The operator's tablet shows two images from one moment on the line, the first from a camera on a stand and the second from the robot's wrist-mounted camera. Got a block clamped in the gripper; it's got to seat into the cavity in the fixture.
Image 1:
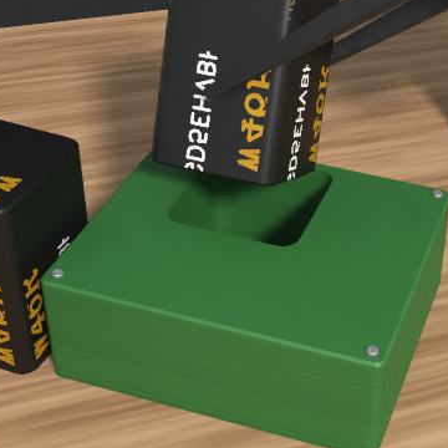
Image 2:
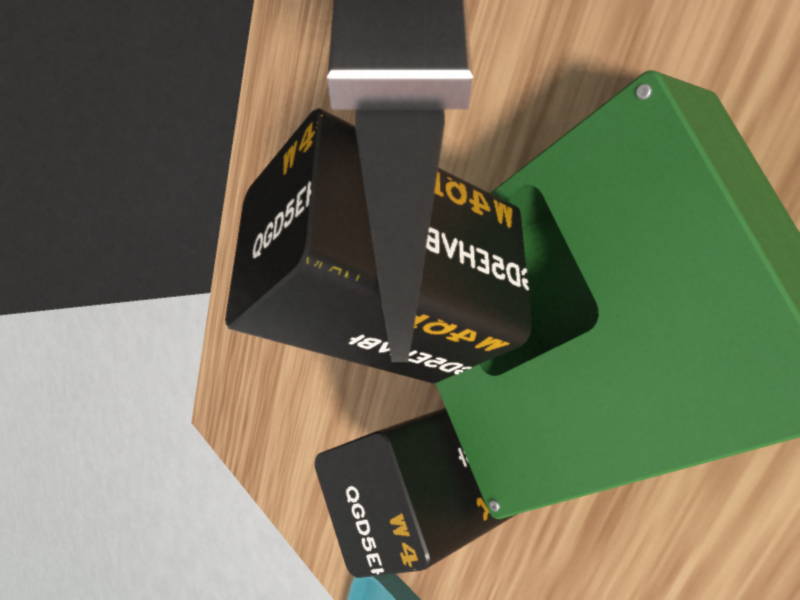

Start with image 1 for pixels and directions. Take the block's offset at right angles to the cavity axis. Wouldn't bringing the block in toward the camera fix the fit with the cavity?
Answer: Yes

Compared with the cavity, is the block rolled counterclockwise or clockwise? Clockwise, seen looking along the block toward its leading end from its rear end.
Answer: Clockwise

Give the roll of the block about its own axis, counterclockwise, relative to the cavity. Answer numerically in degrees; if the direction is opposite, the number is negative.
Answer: -4.0

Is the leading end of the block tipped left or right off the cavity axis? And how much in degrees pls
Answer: 8.2 deg left

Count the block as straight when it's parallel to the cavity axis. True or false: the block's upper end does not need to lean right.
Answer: true

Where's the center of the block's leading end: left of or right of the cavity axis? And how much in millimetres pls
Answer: 6.8 mm left

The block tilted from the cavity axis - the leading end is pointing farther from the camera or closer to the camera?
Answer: Closer

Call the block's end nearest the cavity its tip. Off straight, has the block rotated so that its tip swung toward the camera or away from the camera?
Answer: Toward the camera
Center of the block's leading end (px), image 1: [234, 166]
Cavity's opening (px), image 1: [252, 195]
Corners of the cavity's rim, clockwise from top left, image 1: [216, 148], [336, 173], [293, 249], [161, 219]
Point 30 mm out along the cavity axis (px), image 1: [252, 132]
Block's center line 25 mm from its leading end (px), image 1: [243, 104]
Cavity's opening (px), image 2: [508, 284]
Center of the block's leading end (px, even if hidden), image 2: [473, 296]
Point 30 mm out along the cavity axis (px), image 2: [454, 292]
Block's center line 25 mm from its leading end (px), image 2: [416, 275]
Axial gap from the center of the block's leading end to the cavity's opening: 12.3 mm
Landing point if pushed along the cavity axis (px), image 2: [494, 293]
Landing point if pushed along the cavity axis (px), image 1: [235, 191]

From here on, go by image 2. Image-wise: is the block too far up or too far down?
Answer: Too far down
